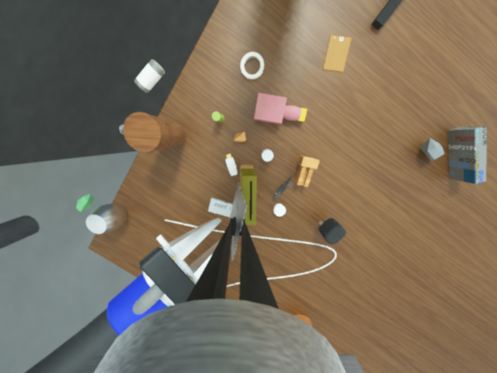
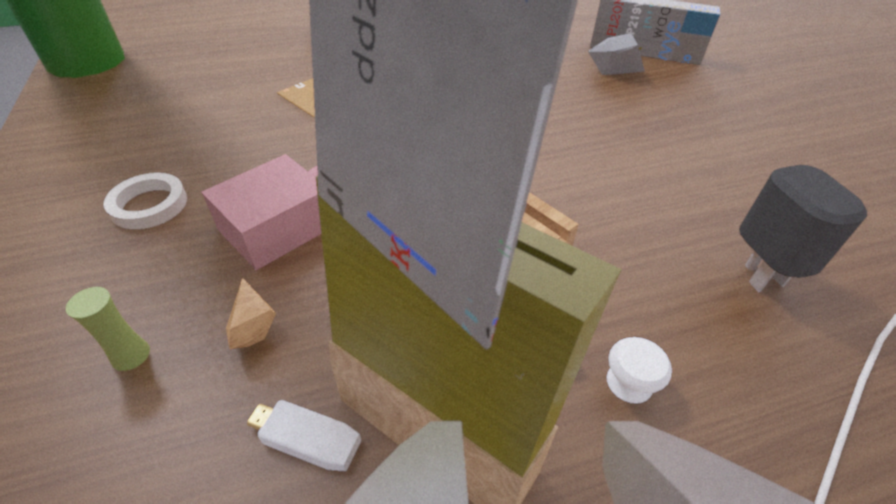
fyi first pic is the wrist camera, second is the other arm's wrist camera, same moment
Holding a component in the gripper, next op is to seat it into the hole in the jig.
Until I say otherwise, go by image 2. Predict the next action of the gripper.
Tilt the component's rear end 3° nearer to the camera, pivoting on its leading end. Turn it 14° anticlockwise, as seen from its rear end. Move the component 13.8 mm to the right and 18.5 mm further from the camera. Then push it straight in.

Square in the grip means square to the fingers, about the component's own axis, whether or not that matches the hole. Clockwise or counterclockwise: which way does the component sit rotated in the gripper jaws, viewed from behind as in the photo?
Clockwise

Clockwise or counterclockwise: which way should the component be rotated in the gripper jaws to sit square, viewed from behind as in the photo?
Counterclockwise
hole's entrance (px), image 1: (250, 201)
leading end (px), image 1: (233, 201)
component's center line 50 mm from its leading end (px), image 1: (236, 217)
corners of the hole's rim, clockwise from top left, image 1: (250, 181), (252, 181), (251, 220), (249, 220)
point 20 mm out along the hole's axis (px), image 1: (252, 206)
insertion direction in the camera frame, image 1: [-0.06, -0.25, 0.97]
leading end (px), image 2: (391, 259)
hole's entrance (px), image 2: (461, 215)
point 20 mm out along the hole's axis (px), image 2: (471, 134)
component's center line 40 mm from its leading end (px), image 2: (404, 42)
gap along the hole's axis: 1.8 mm
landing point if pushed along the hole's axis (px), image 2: (390, 266)
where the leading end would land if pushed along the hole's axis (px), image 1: (233, 201)

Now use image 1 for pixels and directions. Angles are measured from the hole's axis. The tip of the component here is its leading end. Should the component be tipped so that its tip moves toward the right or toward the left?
Its tip should move toward the right.
